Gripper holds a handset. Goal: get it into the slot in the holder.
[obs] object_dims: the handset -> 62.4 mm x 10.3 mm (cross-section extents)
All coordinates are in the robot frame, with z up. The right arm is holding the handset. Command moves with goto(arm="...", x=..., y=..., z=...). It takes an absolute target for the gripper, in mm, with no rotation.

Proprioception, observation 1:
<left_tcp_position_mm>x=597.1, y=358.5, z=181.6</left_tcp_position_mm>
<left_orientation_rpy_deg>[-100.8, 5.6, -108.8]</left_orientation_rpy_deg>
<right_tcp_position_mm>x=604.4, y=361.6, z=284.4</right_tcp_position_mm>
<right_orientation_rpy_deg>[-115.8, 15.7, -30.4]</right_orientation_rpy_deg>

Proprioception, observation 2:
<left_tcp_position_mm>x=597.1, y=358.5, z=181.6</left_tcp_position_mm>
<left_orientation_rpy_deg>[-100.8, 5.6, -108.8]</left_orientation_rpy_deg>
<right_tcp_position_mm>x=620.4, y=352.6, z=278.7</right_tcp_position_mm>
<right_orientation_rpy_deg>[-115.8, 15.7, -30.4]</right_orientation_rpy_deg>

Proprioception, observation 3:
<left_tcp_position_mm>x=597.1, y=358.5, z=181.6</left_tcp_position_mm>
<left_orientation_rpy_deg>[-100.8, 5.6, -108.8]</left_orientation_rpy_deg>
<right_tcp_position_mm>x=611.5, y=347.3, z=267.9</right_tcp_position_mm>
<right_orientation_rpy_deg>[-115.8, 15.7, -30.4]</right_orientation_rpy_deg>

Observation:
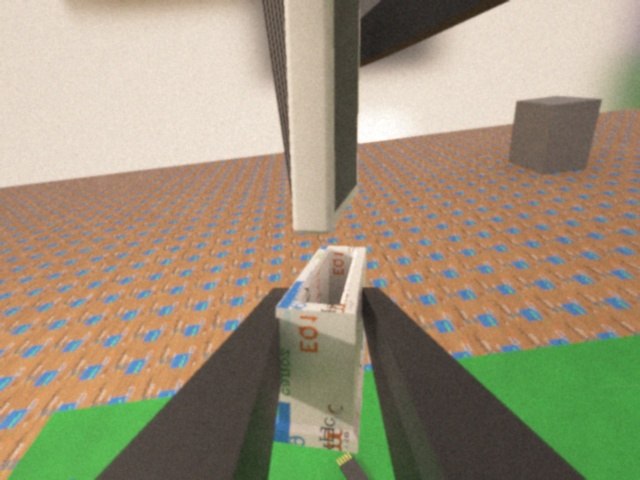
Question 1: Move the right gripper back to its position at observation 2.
goto(arm="right", x=620.4, y=352.6, z=278.7)
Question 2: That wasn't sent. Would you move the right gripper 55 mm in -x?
goto(arm="right", x=556.5, y=347.3, z=267.9)
